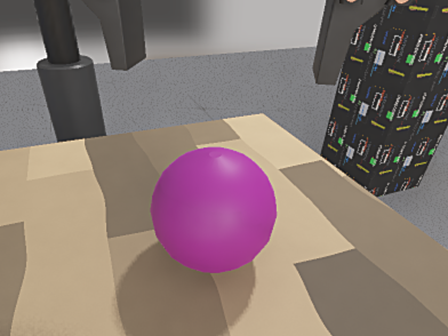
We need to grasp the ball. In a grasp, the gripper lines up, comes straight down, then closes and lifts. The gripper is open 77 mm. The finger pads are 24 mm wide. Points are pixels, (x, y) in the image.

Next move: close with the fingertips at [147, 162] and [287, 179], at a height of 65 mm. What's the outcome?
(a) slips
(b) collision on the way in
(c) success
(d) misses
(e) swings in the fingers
a
